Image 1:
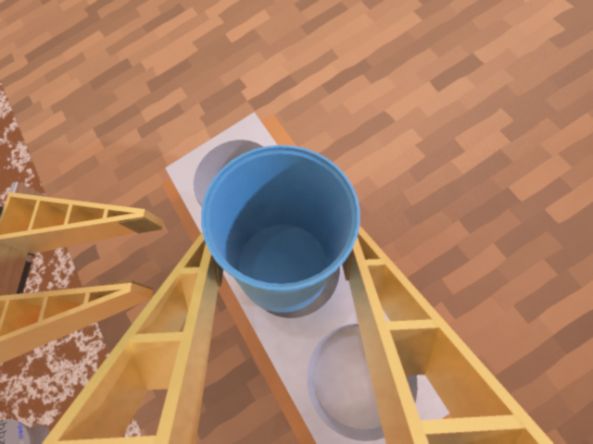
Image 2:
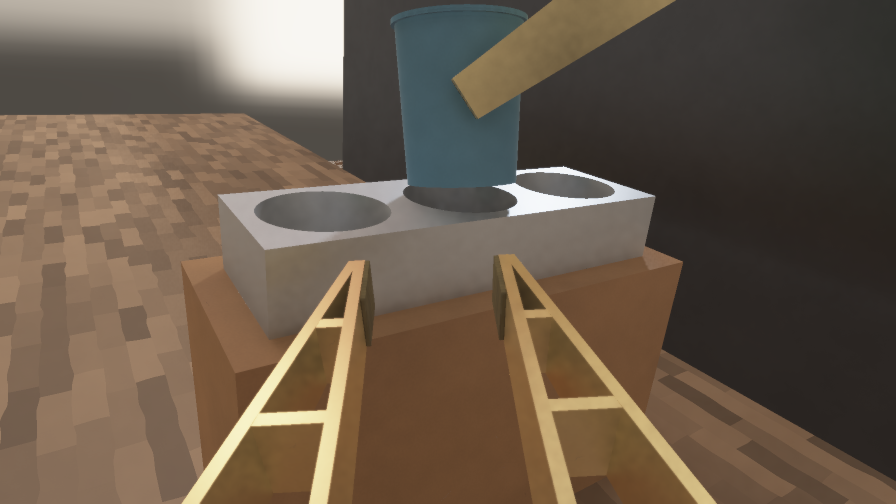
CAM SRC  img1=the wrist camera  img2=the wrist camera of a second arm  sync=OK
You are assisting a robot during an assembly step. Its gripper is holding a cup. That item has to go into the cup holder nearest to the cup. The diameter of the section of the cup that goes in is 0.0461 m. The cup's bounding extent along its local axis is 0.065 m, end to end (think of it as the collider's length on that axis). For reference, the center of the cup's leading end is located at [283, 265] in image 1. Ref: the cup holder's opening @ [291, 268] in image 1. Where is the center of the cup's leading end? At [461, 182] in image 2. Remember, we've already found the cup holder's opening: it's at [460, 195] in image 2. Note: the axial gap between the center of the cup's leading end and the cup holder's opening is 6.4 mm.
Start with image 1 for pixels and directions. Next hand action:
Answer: Swing the cup's upper end 10° left and 5° down in the image, pivoting on its leading end. Move the cup 3 mm right. Then push it straight in.
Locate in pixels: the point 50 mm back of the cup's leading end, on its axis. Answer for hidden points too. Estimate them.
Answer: [281, 228]
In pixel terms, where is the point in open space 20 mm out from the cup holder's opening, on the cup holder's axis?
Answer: [284, 260]
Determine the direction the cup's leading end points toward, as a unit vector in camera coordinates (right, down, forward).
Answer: [-0.01, 0.40, 0.92]
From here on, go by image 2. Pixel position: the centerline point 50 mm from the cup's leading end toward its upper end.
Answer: [459, 59]
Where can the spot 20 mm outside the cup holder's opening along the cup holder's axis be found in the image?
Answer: [464, 149]
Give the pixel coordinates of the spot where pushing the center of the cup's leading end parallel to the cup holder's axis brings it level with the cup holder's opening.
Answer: [460, 197]
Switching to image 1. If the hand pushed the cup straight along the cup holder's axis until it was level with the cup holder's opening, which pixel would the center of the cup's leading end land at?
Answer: [285, 268]
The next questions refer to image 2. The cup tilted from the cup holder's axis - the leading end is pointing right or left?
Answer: Right
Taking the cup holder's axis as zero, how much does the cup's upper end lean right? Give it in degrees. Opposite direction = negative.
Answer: -6
